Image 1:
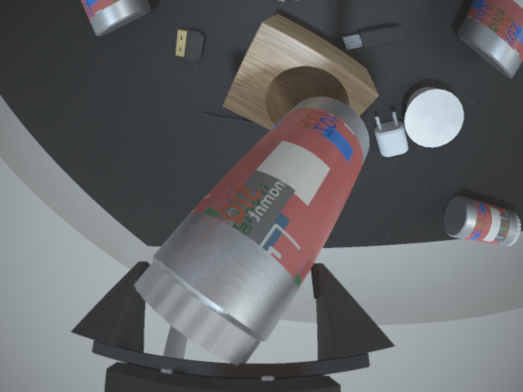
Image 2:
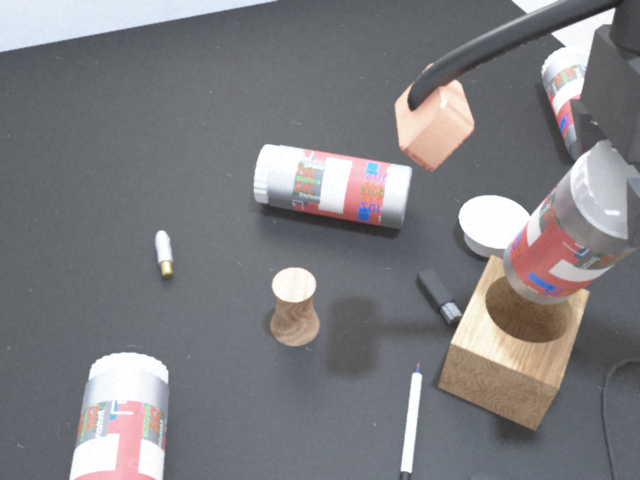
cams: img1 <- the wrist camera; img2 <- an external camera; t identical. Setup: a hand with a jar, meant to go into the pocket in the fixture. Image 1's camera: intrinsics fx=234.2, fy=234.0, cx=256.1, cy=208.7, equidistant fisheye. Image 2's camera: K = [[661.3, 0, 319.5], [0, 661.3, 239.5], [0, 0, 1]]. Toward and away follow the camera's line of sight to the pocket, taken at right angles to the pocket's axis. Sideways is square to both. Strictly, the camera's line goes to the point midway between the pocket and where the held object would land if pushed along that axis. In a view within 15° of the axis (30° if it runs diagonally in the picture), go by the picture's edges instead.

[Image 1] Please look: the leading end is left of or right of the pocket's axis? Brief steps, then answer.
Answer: Leading end at (328, 135), pocket at (307, 105)
Gap along the axis ≈ 26.2 mm
Pushed straight in, it lands at (328, 116)
Its miss has a component of 22.2 px right
Scale that way ≈ 1.29 px/mm
Offset = 22.2 / 1.29 = 17.2 mm
=> Right
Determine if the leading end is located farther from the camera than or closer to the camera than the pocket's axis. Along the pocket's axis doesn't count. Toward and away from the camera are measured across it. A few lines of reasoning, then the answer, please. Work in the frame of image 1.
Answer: Image 1: leading end at (328, 135), pocket at (307, 105)
Image 2: leading end at (541, 267), pocket at (528, 306)
Let g be the gap along the axis, d the offset away from image 1's camera, and s the offset to the right in image 1
s ≈ 17.2 mm
In image 1 it looks 17.4 mm out along the axis: 0.46 g + 0.88 d - 0.09 s = 17.4
In image 2 it looks -2.4 mm across the axis (right is positive): 0.85 d - 0.52 s = -2.4
Solving: g = 26.5 mm, d = 7.7 mm
=> Farther
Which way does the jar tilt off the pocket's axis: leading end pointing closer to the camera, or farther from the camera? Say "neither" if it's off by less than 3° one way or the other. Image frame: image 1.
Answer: neither
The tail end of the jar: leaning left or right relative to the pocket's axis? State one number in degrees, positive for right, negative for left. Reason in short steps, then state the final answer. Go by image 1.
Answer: Leading end at (328, 135)
50 mm back along its center line: (296, 180)
If it were straight, that would be at (326, 187)
The difference has a component of 31.0 px left
At about 1.81 px/mm, that's 31.0 / 1.81 = 17.1 mm
Its tail end leans asin(17.1 / 50) = 20° that way, so its leading end points right
=> -20
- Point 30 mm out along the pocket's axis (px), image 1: (303, 126)
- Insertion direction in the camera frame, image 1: [0.23, -0.79, 0.57]
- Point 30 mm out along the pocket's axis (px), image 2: (538, 282)
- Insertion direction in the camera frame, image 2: [-0.01, 0.67, 0.74]
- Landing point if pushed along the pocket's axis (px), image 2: (532, 288)
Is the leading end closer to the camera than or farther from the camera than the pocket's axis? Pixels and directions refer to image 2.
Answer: Farther
